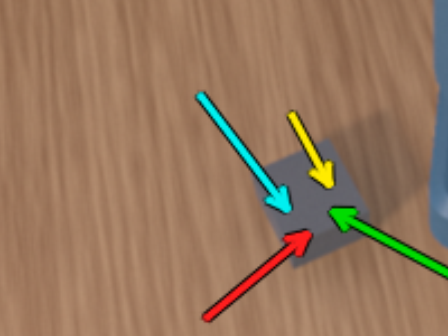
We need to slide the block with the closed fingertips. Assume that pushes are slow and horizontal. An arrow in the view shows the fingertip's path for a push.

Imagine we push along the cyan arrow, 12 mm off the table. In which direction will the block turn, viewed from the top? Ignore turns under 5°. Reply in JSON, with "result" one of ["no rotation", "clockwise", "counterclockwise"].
{"result": "counterclockwise"}
